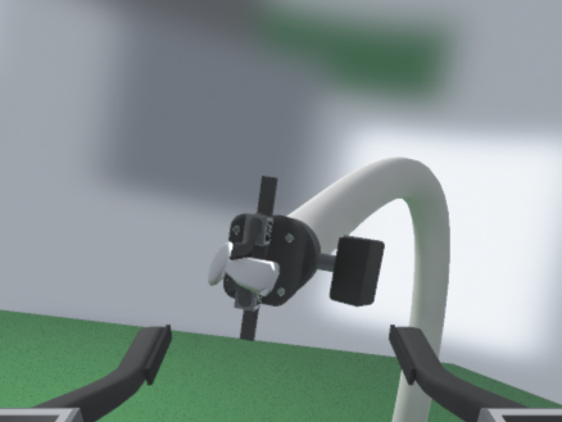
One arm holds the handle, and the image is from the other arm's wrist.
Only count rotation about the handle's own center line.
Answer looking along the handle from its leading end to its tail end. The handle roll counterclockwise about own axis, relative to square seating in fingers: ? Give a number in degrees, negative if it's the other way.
-17
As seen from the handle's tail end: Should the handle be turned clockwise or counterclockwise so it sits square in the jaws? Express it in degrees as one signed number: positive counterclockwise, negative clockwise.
-17
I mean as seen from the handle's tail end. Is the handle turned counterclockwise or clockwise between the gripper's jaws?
counterclockwise
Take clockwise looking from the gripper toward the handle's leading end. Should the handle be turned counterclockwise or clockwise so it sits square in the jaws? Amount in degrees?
17° clockwise
